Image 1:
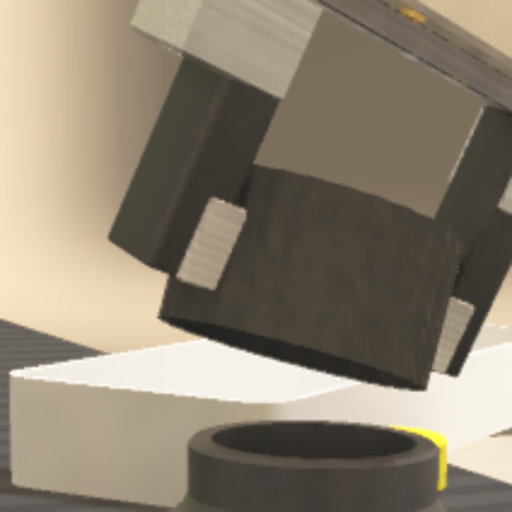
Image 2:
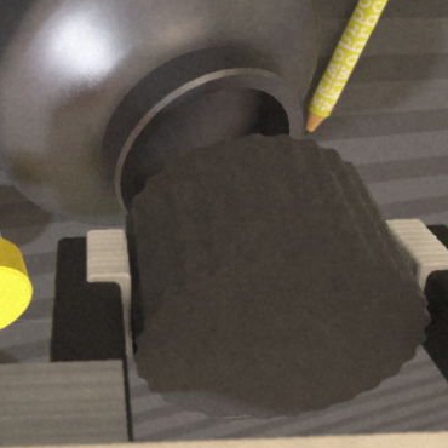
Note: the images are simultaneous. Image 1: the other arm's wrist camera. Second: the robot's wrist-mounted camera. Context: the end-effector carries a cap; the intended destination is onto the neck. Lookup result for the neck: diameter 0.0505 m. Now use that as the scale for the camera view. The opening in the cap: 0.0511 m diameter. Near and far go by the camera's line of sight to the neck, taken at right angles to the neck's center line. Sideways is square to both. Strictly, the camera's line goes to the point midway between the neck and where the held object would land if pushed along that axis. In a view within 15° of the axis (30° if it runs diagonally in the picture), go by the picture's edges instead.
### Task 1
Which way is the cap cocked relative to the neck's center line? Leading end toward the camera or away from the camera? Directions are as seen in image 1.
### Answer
toward
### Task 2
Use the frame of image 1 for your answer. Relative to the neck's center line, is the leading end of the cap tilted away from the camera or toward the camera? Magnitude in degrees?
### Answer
toward, 12°
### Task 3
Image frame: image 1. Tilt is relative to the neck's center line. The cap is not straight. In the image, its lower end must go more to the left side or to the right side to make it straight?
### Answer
right
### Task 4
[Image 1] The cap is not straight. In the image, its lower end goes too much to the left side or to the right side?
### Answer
left
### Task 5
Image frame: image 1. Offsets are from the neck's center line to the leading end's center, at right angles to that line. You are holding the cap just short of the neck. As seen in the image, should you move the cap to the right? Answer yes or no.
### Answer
Yes
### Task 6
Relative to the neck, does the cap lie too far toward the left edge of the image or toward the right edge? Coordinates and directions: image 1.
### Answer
It lies too far toward the left edge.
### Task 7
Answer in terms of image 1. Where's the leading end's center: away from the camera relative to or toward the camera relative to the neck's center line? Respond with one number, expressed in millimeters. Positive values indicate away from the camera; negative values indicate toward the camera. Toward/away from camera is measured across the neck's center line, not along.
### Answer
5.4
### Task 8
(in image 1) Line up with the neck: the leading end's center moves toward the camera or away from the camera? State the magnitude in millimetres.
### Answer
toward, 5.4 mm
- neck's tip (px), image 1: (315, 439)
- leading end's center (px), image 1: (293, 355)
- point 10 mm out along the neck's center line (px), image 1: (316, 390)
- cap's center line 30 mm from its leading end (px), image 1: (330, 211)
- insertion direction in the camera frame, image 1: [-0.05, 0.97, 0.24]
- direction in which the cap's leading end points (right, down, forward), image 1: [-0.25, 0.97, 0.01]
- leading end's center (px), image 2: (244, 227)
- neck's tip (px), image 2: (213, 160)
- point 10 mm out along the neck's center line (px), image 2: (234, 187)
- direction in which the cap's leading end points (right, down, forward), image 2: [-0.03, -0.62, 0.79]
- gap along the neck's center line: 16.2 mm
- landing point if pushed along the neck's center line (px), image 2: (211, 182)
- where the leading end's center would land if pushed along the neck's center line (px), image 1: (292, 434)
